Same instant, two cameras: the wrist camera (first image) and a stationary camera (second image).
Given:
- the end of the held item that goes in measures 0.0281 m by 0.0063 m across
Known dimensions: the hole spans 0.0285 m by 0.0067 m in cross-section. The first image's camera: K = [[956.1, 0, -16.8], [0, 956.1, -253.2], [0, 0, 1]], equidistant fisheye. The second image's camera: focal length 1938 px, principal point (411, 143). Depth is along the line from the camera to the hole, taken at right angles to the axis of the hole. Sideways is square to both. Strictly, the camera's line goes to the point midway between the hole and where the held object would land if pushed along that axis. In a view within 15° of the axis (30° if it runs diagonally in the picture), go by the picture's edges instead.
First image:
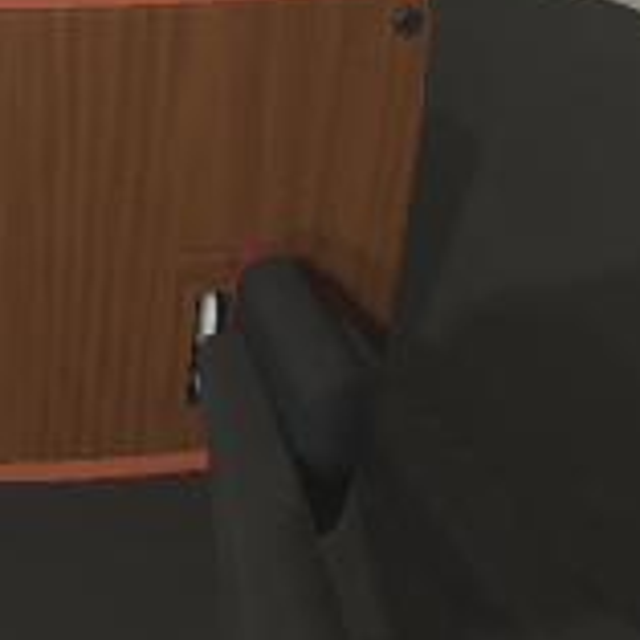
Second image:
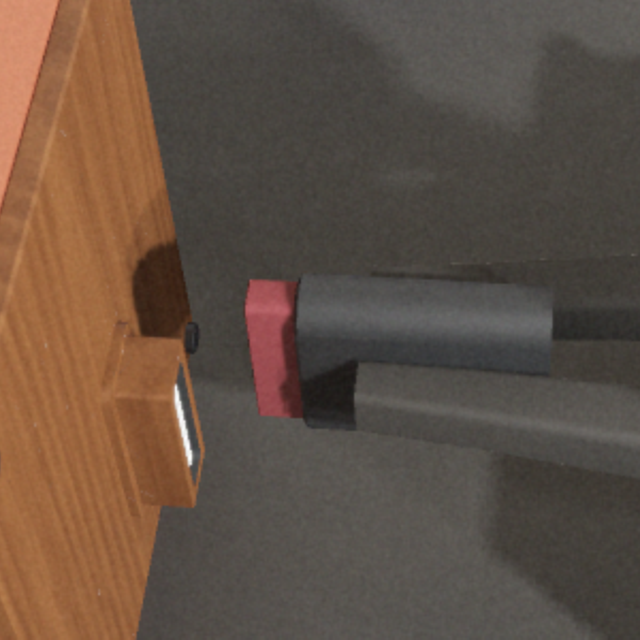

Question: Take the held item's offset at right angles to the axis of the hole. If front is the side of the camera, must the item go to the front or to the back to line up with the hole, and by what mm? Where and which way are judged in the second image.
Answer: To the back, 13.7 mm.
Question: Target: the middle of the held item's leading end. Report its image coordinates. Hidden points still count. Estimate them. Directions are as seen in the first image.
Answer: (247, 307)
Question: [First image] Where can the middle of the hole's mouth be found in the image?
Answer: (208, 351)
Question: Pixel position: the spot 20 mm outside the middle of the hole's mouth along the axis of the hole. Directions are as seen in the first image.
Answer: (231, 413)
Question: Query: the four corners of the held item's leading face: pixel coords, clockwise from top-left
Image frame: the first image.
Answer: (239, 242), (274, 240), (253, 366), (220, 369)
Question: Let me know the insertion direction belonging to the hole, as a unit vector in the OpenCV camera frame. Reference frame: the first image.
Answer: [0.00, -0.01, 1.00]
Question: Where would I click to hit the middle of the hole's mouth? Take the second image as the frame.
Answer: (187, 425)
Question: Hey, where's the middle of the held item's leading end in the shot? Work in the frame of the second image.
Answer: (254, 349)
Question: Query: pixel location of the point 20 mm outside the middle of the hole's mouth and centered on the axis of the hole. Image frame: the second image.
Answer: (313, 433)
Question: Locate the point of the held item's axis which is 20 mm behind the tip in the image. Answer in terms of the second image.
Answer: (386, 356)
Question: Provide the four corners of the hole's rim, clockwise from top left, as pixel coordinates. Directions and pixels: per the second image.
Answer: (180, 357), (201, 453), (194, 490), (173, 394)
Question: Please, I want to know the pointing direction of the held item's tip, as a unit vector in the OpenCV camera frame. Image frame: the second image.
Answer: [-1.00, -0.05, 0.08]
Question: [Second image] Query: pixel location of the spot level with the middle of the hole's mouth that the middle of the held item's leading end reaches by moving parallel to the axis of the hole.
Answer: (177, 344)
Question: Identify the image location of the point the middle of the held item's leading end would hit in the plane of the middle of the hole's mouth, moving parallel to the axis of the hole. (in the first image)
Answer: (231, 274)
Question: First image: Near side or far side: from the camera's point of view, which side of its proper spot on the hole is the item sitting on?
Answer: Near side
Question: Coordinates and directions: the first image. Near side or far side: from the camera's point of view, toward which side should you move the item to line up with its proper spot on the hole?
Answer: Far side
